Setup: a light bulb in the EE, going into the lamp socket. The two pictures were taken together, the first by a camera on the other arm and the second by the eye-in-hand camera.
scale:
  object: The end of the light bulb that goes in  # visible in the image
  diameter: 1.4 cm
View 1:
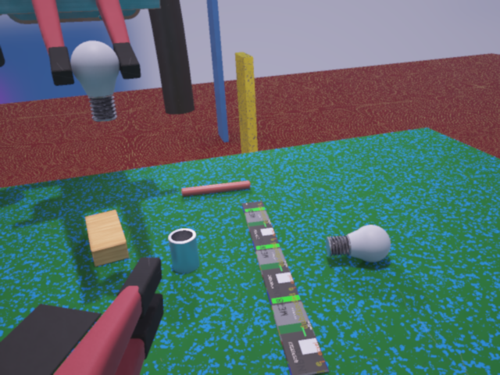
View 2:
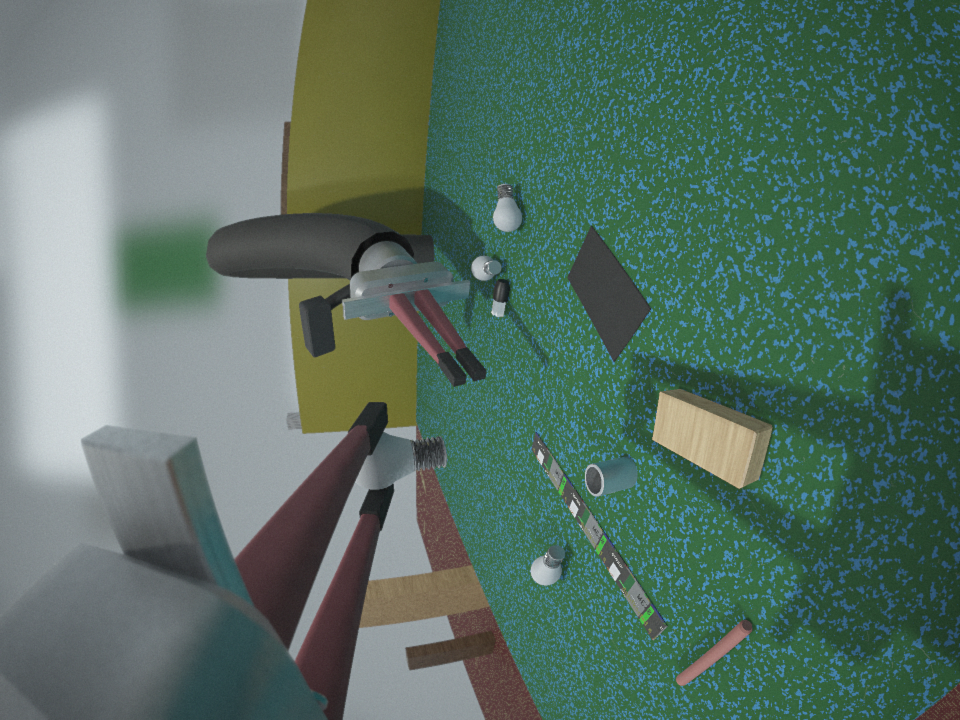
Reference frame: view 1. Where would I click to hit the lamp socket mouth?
(182, 235)
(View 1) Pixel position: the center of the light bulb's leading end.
(105, 118)
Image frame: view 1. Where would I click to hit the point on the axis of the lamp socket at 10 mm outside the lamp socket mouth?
(180, 222)
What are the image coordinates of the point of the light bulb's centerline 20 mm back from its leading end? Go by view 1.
(98, 83)
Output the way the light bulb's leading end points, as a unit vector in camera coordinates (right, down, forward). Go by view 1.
[0.03, 0.91, 0.41]
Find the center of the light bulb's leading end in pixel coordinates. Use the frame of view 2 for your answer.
(443, 451)
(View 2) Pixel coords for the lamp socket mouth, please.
(593, 480)
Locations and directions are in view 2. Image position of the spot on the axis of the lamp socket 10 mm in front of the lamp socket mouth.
(578, 483)
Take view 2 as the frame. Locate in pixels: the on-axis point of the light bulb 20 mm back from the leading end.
(397, 457)
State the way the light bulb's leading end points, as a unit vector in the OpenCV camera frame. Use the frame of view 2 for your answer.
[0.95, -0.07, 0.30]
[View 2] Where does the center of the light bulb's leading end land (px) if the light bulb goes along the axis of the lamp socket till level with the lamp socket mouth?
(607, 428)
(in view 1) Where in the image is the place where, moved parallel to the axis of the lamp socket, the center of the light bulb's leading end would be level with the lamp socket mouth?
(131, 244)
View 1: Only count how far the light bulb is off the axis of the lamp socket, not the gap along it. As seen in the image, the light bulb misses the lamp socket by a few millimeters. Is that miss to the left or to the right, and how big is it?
To the left, 33.5 mm
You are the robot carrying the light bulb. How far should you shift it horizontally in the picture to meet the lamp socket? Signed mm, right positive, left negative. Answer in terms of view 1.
+33.5 mm
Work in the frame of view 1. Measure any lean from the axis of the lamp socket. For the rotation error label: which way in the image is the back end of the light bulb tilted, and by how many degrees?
Right, 2°
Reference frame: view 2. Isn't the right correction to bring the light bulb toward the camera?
No
